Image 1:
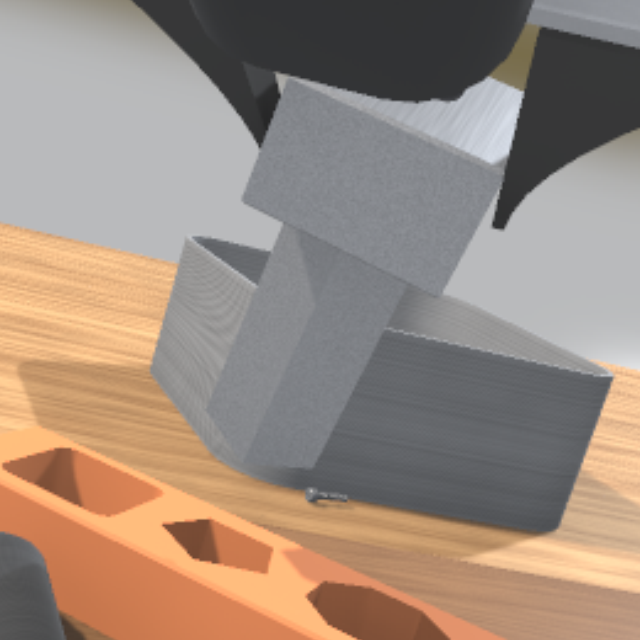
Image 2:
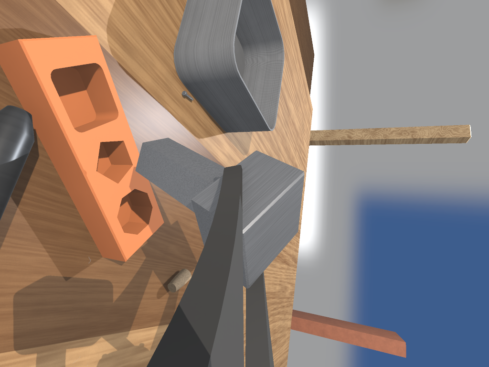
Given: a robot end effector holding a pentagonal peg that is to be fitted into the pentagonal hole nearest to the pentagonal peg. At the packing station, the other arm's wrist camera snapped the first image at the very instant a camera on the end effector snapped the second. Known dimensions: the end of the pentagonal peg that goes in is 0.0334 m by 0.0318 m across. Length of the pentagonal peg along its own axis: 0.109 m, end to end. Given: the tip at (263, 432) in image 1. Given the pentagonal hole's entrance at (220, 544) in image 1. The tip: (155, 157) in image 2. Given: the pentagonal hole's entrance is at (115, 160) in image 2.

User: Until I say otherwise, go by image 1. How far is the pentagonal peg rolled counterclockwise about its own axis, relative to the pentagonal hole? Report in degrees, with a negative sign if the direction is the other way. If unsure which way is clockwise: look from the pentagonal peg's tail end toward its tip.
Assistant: 10
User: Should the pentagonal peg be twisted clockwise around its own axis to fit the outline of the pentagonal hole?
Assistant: Yes
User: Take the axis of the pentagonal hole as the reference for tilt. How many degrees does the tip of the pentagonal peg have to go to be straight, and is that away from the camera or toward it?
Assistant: 24°, toward the camera
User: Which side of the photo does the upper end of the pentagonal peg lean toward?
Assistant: The right.
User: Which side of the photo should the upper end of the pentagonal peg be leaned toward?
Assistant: The left.
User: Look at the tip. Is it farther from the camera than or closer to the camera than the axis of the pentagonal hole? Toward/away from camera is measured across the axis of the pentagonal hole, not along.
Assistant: Farther
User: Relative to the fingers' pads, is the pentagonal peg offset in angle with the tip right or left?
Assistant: Left
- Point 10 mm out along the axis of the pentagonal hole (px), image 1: (230, 511)
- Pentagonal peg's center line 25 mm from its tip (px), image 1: (294, 366)
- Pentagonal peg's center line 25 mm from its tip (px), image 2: (176, 170)
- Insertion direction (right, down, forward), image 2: [-0.92, -0.04, 0.38]
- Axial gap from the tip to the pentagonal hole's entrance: 33.4 mm
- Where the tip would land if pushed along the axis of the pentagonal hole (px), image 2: (121, 157)
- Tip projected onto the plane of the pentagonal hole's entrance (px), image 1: (231, 539)
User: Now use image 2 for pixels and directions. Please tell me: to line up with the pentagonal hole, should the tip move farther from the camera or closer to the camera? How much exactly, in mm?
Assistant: 5.9 mm closer
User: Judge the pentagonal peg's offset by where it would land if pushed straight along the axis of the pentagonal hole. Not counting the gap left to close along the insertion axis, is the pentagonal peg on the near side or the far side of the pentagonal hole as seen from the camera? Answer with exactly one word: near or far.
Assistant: far
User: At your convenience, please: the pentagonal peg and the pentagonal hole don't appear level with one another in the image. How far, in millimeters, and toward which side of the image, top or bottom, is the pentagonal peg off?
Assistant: Toward the top, 2.2 mm
